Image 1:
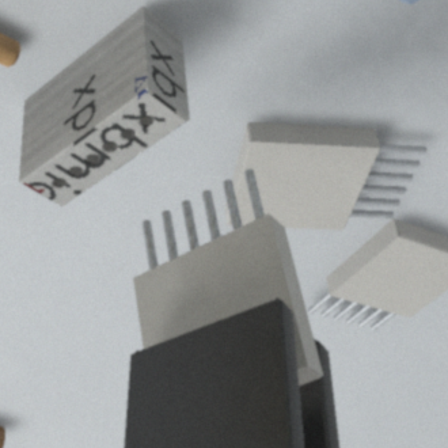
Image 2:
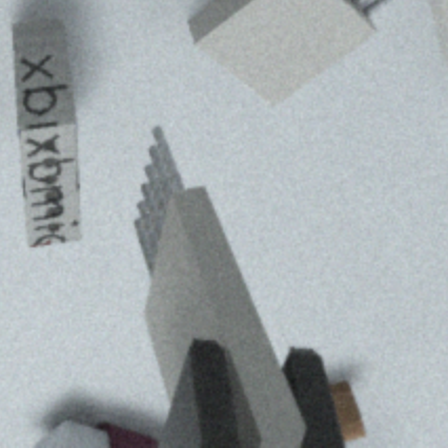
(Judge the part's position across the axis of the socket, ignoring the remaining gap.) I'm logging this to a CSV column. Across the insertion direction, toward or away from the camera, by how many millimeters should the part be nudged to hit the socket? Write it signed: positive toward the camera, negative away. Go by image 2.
-5
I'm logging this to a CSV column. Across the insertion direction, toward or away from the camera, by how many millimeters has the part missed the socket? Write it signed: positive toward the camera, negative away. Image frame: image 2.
5
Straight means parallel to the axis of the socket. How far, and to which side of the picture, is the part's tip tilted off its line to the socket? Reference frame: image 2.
7.3° to the left
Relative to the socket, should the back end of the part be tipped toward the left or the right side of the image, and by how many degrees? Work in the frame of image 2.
Toward the left side, 7.3 degrees
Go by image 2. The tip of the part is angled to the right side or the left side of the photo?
It is angled to the left side.
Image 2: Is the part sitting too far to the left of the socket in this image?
No
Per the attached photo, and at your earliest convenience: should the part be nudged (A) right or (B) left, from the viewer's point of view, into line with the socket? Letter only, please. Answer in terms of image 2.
B
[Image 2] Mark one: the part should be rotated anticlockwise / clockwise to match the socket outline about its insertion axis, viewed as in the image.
anticlockwise
